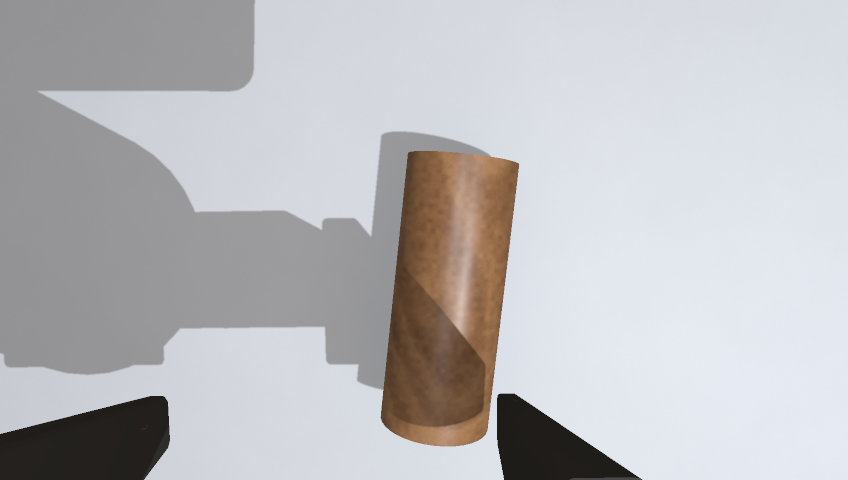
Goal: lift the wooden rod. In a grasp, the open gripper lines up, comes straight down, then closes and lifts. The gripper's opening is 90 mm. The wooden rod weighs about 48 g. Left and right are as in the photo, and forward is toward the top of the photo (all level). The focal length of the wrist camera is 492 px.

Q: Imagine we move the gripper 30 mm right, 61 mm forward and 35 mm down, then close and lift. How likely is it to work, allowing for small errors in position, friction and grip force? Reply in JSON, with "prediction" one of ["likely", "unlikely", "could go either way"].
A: {"prediction": "likely"}
